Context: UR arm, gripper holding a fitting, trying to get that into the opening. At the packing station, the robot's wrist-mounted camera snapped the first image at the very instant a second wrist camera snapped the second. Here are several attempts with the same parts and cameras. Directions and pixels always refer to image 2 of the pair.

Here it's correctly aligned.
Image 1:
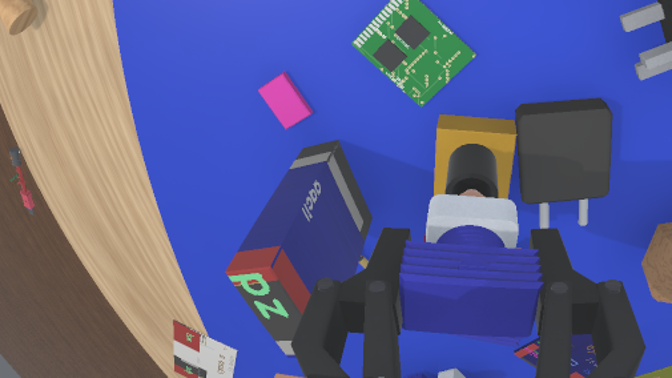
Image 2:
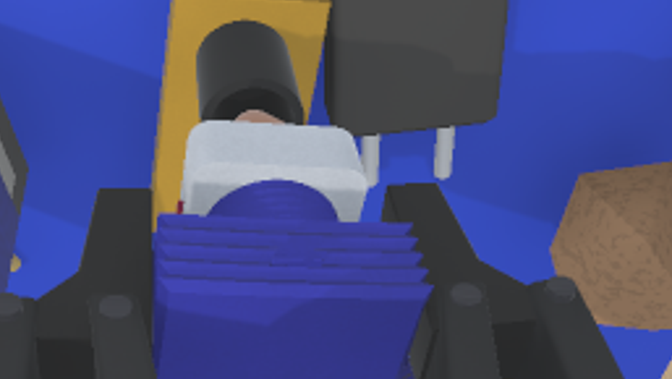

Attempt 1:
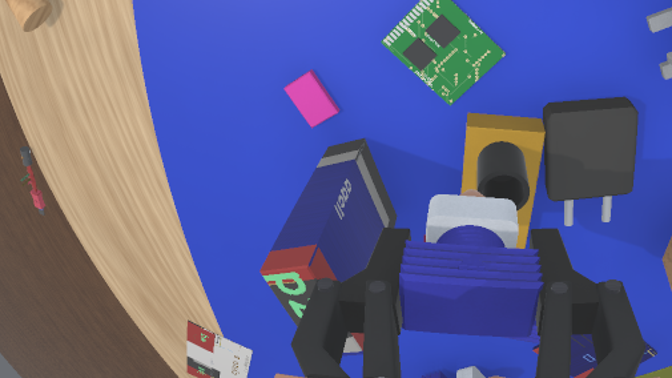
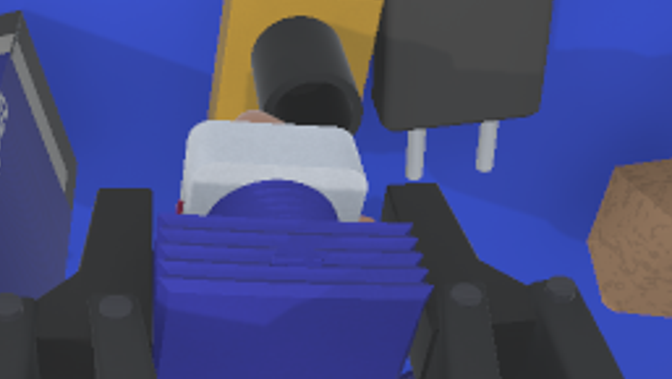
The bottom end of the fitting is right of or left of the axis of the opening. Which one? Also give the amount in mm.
11.9 mm left

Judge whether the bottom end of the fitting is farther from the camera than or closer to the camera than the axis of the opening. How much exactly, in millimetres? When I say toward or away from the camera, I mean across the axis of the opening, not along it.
3.2 mm closer

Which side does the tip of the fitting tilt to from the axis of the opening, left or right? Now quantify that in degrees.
0°
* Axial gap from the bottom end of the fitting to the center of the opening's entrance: 2.7 mm

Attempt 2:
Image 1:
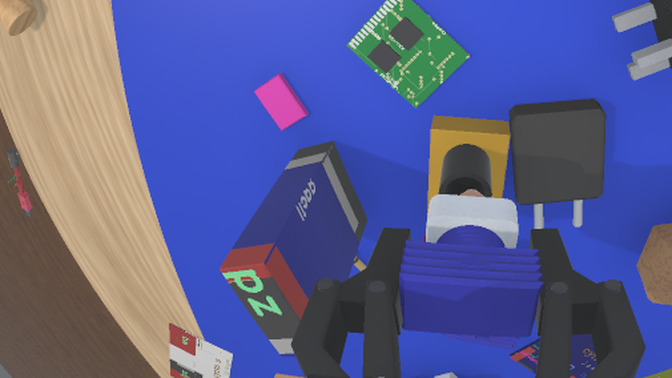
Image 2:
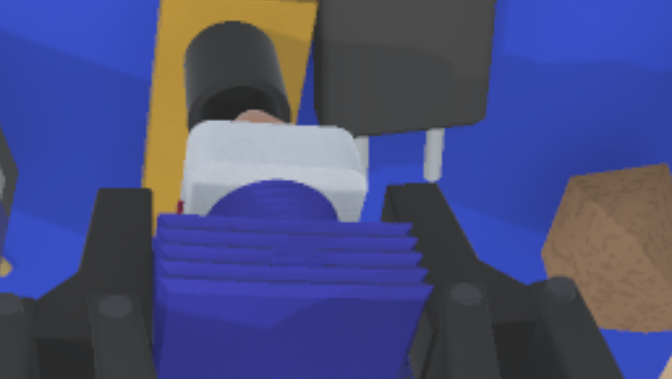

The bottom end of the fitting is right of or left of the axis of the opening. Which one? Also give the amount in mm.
2.5 mm right

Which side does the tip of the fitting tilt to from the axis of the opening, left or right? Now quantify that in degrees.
0°
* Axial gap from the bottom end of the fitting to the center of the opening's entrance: 0.9 mm

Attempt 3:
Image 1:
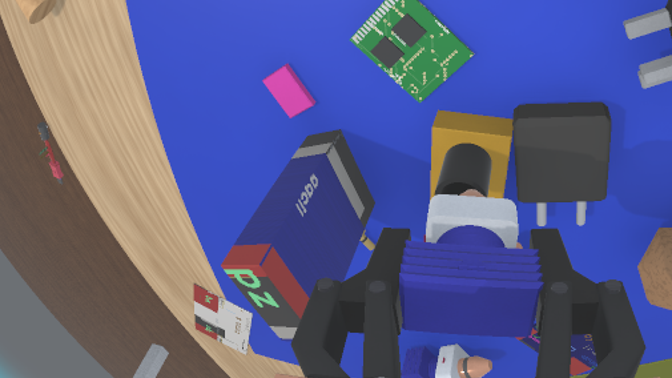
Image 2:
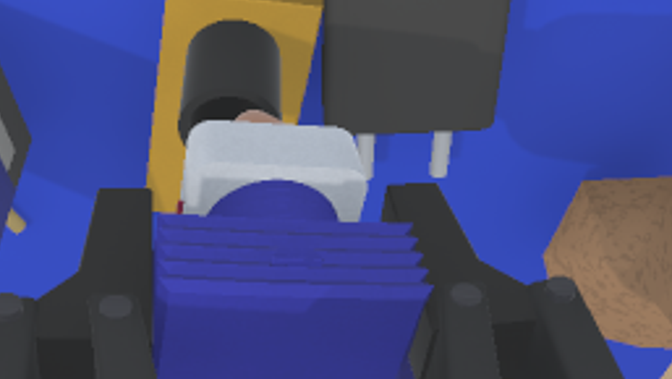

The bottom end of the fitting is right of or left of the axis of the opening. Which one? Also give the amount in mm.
4.5 mm right

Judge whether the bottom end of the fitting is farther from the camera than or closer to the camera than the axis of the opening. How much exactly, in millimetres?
2.0 mm closer

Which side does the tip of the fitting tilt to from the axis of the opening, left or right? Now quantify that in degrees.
6° left
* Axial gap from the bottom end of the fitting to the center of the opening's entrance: 0.6 mm

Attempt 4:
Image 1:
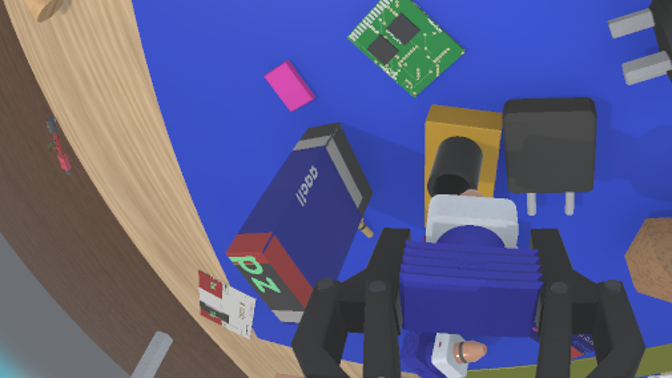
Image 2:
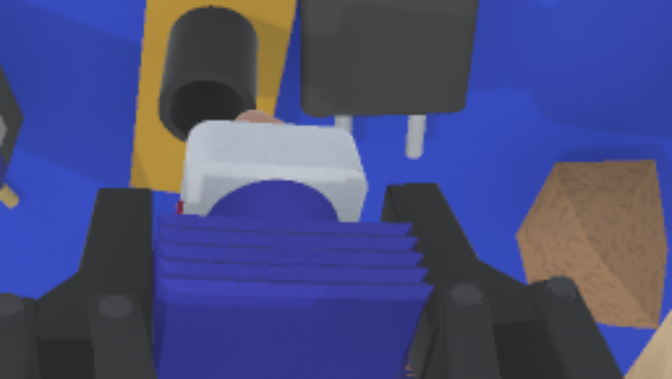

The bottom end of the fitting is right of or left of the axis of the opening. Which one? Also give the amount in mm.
9.4 mm right

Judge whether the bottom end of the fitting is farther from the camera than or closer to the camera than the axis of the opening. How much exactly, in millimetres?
5.8 mm closer

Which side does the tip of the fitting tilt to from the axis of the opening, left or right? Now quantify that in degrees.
6° left
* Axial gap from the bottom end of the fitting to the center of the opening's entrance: 9.7 mm

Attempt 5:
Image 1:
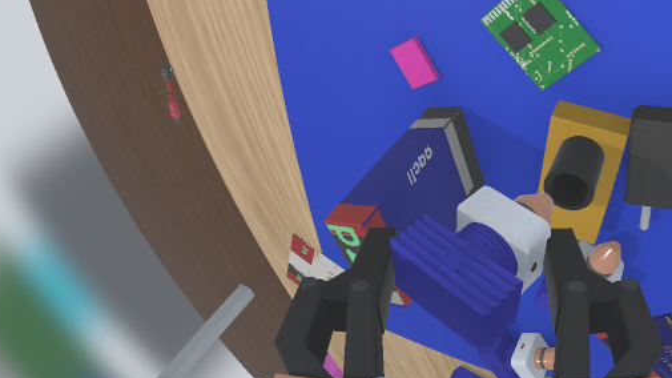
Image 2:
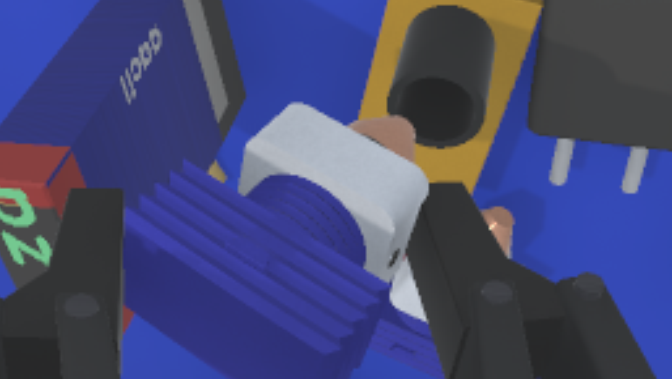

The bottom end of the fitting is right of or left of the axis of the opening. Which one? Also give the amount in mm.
6.0 mm left

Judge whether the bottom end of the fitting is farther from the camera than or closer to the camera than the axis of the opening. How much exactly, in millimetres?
3.0 mm closer

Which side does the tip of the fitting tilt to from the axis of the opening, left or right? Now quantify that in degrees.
18° right
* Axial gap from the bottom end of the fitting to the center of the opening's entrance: 12.2 mm
